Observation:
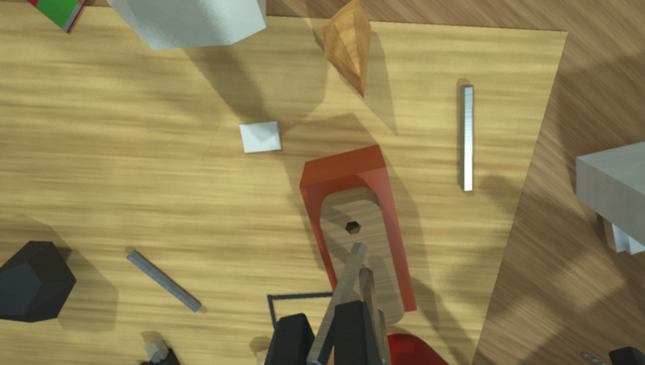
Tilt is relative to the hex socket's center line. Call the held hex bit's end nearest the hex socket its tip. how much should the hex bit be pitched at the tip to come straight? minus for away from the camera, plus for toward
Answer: -3°
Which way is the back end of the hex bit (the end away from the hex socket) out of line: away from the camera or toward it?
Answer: Away from the camera
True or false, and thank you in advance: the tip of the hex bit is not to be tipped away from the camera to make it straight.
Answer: False
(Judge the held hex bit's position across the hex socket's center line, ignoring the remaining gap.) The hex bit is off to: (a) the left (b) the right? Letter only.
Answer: b
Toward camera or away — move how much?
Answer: 3.3 mm toward the camera.
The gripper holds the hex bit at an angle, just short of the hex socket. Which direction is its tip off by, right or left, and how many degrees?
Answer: Right, 17 degrees
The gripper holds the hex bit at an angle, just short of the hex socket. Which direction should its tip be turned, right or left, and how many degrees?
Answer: Left, 17 degrees
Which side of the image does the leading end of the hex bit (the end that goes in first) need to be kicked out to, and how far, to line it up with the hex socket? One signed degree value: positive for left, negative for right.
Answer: 17°
